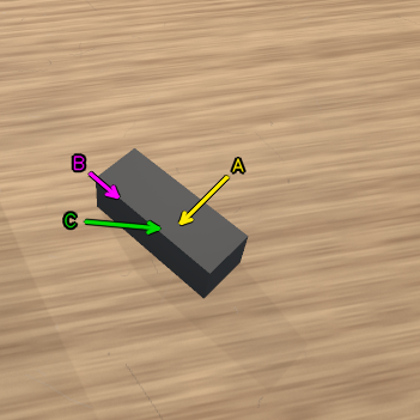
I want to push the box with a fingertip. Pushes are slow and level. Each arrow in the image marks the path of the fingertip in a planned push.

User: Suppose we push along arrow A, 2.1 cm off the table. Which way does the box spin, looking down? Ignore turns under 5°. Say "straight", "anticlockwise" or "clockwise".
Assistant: clockwise
